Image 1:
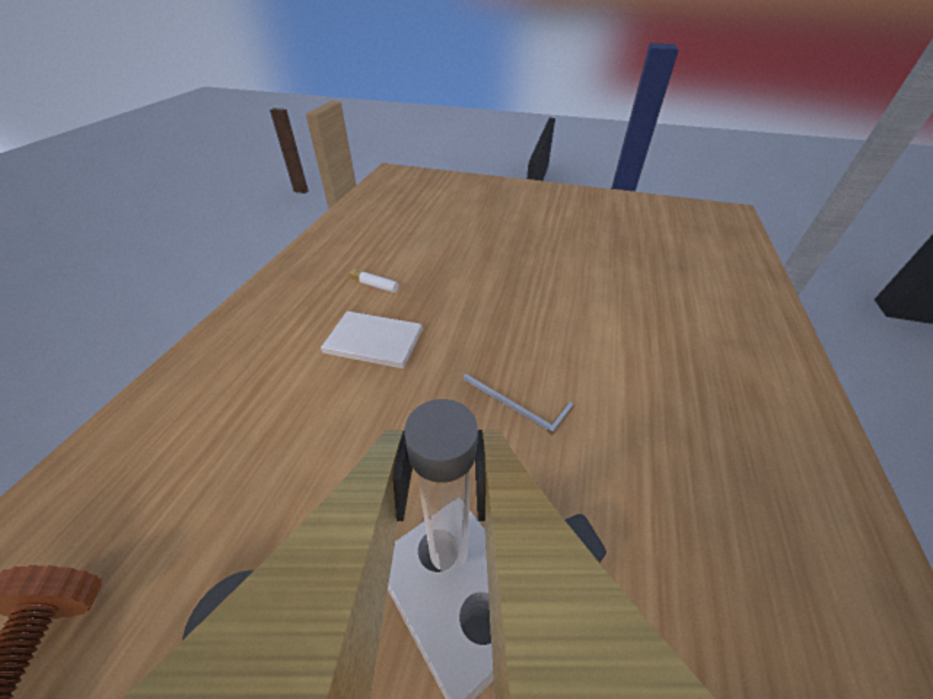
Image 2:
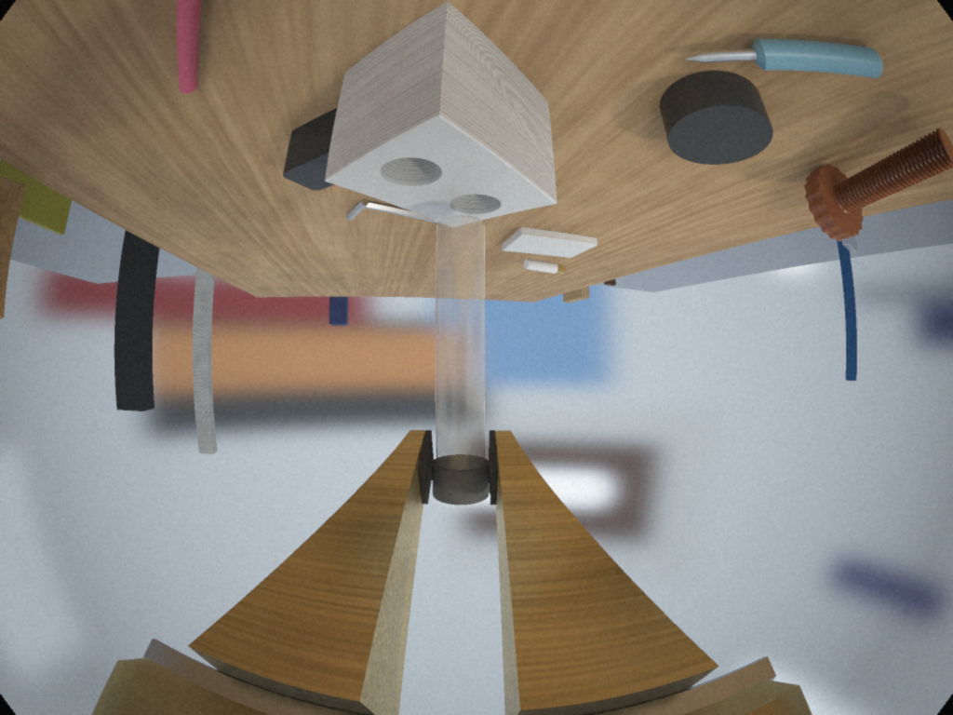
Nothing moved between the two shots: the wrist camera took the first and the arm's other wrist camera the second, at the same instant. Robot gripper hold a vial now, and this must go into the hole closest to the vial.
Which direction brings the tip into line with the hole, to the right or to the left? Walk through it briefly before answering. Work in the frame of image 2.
Tip at (460, 222), hole at (475, 204)
Gap along the axis ≈ 7.9 mm
Pushed straight in, it lands at (460, 200)
Its miss has a component of 14.6 px to the left
Scale that way ≈ 2.98 px/mm
Offset = 14.6 / 2.98 = 4.9 mm
Answer: Right
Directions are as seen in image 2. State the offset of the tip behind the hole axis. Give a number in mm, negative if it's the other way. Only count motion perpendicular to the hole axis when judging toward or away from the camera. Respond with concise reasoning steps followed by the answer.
Image 2: tip at (460, 222), hole at (475, 204)
Image 1: tip at (448, 551), hole at (438, 549)
Let g be the gap along the axis, d the offset away from image 2's camera, and s the offset to the right in image 2
s ≈ -4.9 mm
In image 2 it looks 5.9 mm out along the axis: 0.92 g + 0.4 d + 0.01 s = 5.9
In image 1 it looks -1.3 mm out along the axis: 0.33 g + 0.93 d + 0.17 s = -1.3
Solving: g = 7.9 mm, d = -3.3 mm
Answer: -3.3
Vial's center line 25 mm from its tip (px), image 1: (447, 527)
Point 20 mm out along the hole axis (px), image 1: (436, 531)
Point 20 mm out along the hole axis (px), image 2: (475, 260)
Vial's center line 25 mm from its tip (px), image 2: (460, 297)
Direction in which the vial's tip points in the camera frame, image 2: [0.00, -1.00, -0.01]
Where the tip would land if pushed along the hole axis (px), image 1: (449, 558)
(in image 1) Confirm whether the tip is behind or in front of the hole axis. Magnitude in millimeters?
4.0 mm in front
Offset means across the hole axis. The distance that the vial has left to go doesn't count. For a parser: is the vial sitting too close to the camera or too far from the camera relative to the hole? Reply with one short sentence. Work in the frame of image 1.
It is too close to the camera.
